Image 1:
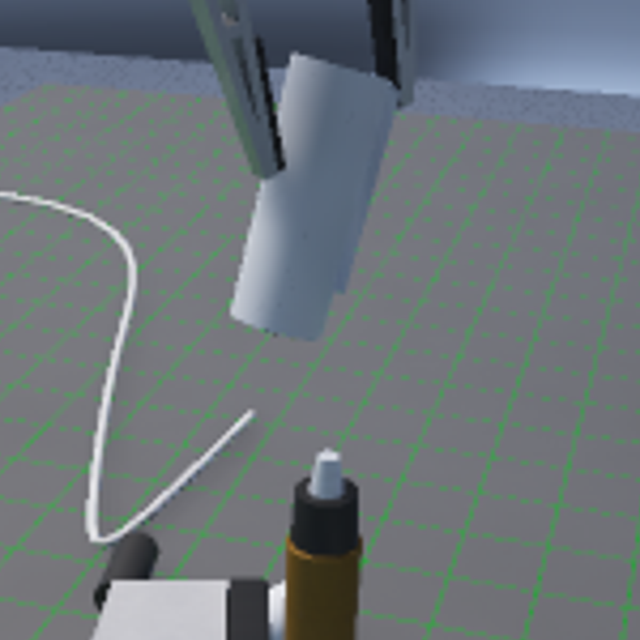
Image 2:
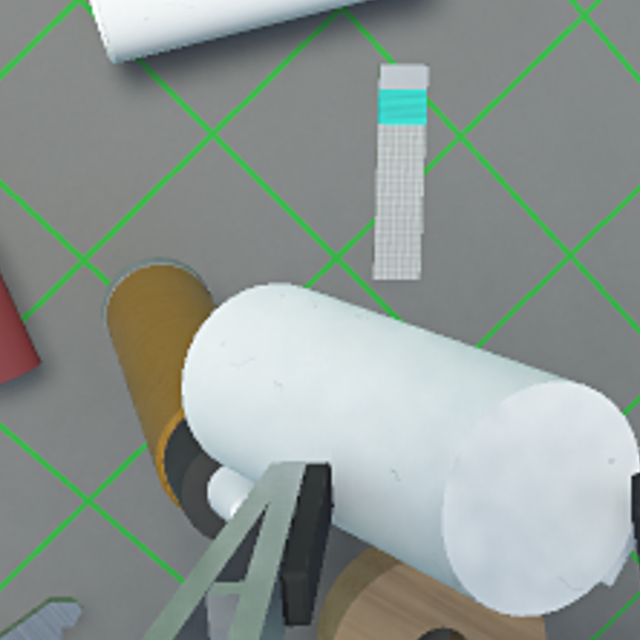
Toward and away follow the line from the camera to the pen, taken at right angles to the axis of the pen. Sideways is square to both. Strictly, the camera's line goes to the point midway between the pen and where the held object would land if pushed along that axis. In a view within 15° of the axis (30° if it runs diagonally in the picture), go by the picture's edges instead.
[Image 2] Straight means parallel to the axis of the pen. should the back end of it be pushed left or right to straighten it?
left
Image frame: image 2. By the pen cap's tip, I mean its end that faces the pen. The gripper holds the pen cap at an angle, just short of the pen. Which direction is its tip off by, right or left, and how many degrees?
Left, 17 degrees
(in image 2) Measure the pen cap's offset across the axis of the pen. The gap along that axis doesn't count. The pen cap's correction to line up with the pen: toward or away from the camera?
Away
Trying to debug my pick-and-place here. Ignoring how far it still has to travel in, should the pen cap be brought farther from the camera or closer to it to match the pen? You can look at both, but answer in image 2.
Farther
